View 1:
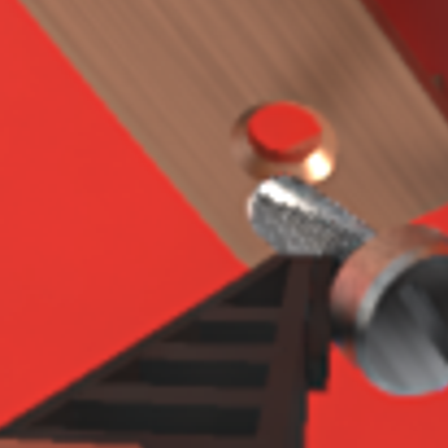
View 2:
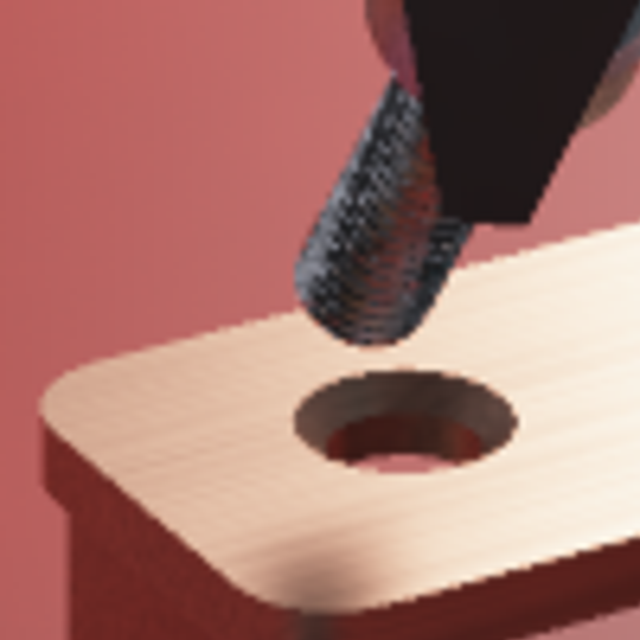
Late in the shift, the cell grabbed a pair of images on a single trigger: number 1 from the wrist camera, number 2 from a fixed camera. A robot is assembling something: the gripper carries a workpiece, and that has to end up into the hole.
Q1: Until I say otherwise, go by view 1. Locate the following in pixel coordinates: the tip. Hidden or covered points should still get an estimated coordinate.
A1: (279, 206)
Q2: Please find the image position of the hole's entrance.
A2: (283, 144)
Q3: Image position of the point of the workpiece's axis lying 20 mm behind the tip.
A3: (362, 270)
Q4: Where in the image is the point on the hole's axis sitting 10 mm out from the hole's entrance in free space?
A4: (276, 199)
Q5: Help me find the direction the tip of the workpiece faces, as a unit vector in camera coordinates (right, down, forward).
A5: [-0.51, -0.19, 0.84]
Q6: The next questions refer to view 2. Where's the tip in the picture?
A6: (361, 290)
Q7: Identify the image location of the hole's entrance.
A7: (405, 420)
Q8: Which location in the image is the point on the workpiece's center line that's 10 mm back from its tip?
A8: (410, 195)
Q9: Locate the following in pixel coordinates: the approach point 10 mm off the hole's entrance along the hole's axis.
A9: (406, 259)
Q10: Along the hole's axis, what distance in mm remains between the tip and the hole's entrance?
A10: 8.1 mm
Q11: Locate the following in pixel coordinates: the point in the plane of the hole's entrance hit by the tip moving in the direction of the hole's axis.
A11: (360, 421)
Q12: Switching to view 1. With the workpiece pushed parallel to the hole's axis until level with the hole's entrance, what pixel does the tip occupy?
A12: (284, 161)
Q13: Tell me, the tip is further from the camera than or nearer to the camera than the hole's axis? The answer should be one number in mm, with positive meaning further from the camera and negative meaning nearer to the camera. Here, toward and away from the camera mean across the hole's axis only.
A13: +2.4
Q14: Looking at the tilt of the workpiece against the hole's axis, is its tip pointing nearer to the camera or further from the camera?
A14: further
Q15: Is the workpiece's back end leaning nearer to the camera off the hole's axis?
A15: yes
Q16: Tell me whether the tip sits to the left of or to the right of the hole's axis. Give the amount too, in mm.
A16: 0.5 mm right
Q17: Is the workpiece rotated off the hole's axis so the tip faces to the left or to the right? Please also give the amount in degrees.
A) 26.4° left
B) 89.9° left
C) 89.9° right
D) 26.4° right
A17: A
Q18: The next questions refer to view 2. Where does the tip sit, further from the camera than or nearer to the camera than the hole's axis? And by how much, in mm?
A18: 0.0 mm
